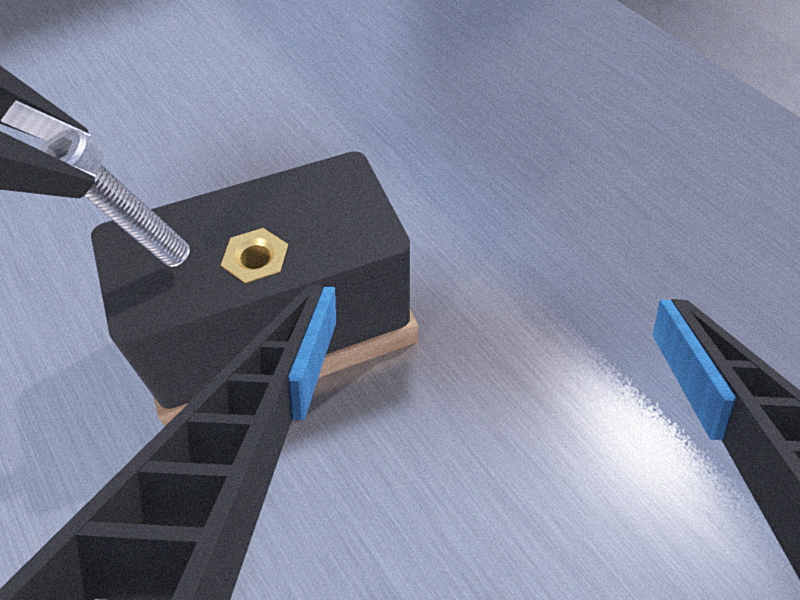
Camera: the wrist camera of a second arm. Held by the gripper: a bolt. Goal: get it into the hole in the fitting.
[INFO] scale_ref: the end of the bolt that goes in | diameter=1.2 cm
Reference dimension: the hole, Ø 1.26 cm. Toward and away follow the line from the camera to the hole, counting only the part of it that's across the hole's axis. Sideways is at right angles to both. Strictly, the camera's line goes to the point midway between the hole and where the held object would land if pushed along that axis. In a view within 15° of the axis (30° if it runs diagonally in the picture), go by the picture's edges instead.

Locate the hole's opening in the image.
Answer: [254, 253]
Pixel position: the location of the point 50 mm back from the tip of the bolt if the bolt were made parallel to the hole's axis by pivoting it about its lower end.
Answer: [133, 162]
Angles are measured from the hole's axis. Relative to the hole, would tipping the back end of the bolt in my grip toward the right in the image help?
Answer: Yes
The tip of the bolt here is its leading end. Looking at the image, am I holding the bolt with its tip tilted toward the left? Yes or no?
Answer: No
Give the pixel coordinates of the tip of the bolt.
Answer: [177, 254]
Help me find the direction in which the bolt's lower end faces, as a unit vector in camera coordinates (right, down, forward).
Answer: [0.30, 0.45, 0.84]
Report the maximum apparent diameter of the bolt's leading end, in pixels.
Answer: 29 px
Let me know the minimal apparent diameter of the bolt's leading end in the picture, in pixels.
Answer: 20 px
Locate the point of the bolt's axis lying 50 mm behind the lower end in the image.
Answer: [89, 177]
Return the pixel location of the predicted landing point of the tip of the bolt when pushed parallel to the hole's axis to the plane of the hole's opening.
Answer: [183, 267]
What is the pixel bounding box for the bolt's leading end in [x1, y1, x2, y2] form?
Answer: [164, 242, 190, 267]
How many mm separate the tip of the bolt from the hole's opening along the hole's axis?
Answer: 8.4 mm
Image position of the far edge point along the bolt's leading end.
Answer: [174, 244]
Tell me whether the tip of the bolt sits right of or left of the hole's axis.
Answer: Left
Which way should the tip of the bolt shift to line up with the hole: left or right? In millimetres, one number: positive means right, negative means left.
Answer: +28.4
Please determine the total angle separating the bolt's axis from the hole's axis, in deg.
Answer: 18°
